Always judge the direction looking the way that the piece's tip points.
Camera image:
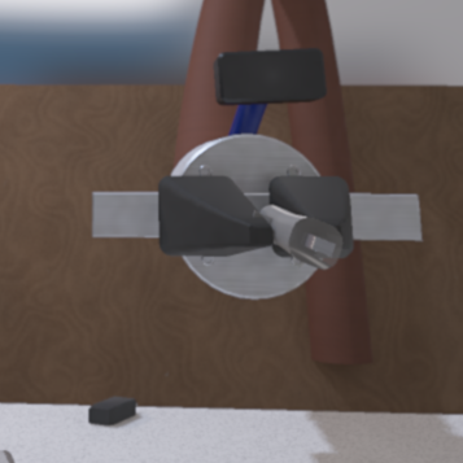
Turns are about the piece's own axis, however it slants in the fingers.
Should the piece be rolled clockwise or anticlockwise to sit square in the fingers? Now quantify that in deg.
22 degrees clockwise
